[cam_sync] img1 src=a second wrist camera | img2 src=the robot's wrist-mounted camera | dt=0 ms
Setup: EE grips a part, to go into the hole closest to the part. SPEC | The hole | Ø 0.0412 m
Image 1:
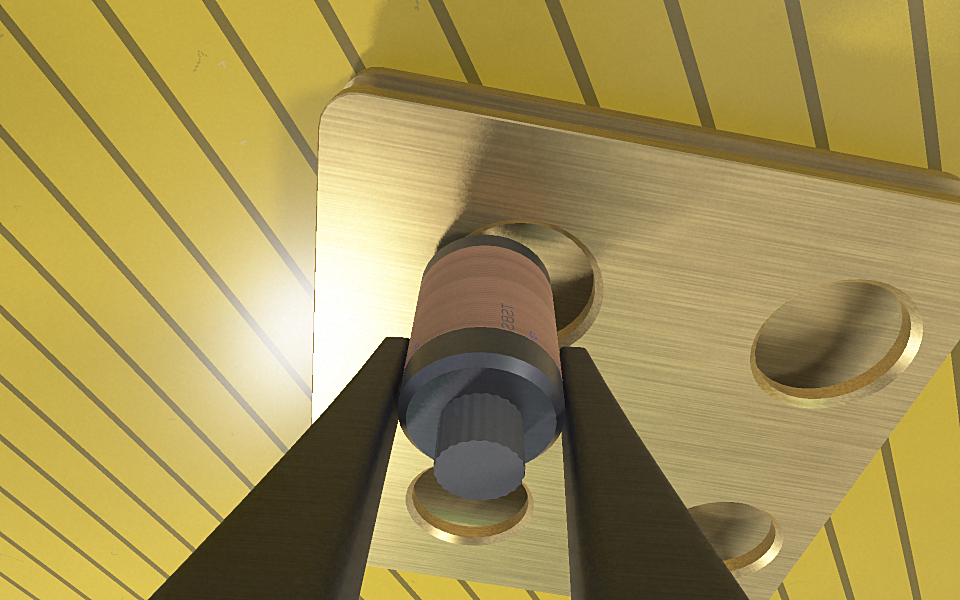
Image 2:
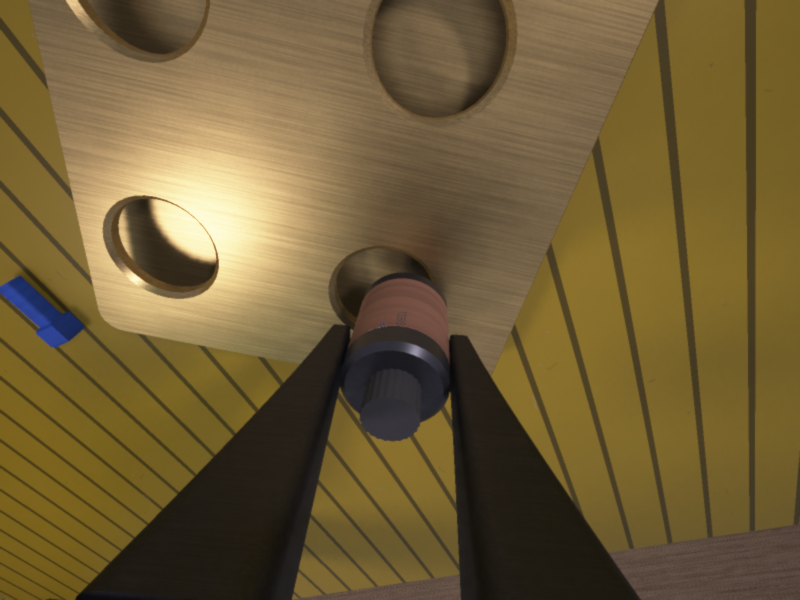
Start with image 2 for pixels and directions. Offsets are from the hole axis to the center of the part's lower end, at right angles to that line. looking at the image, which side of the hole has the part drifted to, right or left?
right
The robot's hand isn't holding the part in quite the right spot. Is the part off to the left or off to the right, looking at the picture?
It's off to the right.
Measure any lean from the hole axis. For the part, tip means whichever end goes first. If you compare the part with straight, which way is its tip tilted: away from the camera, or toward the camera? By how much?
Away from the camera, 2 degrees
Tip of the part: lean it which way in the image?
Left
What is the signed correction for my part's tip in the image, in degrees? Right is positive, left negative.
-2°
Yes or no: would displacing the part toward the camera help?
Yes
